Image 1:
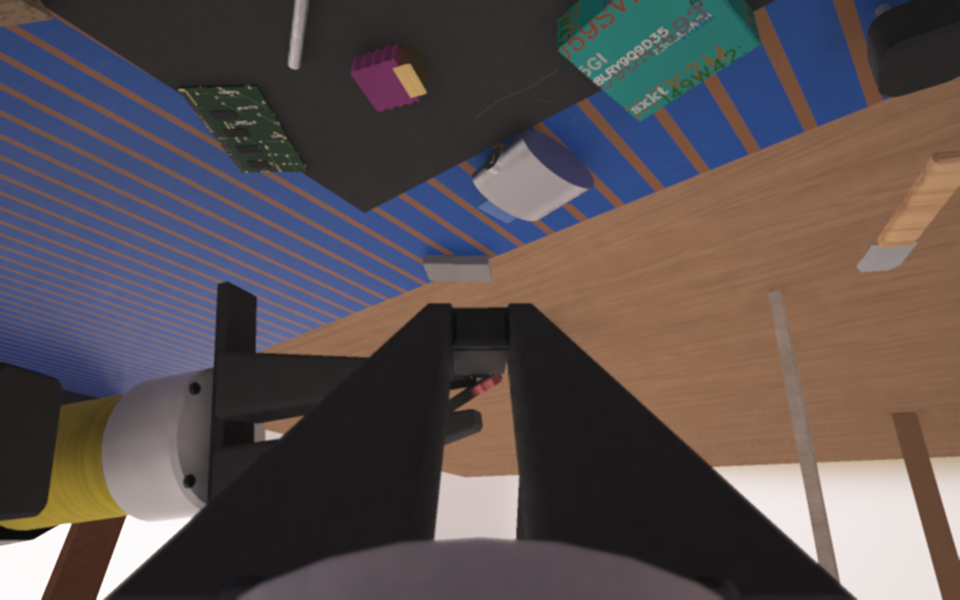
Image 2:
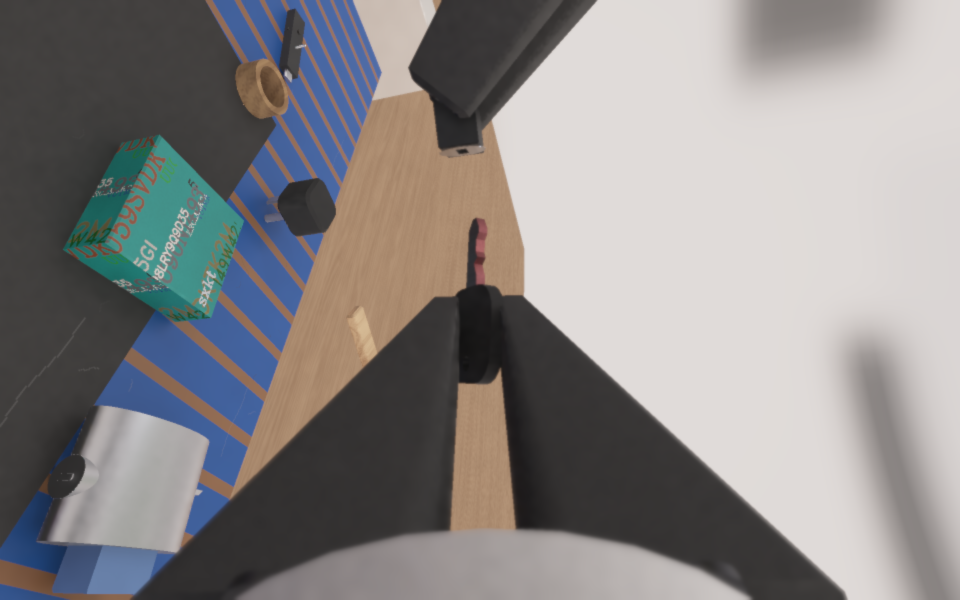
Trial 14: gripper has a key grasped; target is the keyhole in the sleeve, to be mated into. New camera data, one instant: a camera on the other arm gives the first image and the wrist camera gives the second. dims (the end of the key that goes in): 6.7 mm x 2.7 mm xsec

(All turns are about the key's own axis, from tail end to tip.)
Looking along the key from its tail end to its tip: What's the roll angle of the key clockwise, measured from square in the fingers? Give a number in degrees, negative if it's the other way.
27.7
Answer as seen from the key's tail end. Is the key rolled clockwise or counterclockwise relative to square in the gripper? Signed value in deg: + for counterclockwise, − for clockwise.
-27.7
